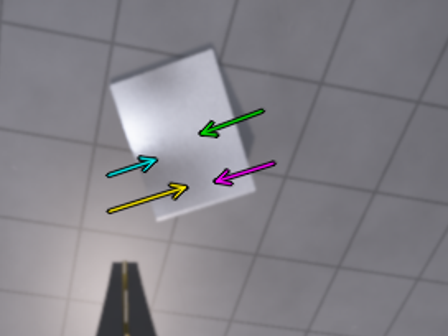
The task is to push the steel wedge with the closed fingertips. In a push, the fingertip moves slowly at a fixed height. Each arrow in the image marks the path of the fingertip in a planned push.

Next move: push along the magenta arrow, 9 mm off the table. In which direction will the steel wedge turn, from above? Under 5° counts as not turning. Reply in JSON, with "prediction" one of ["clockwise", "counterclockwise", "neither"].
{"prediction": "clockwise"}
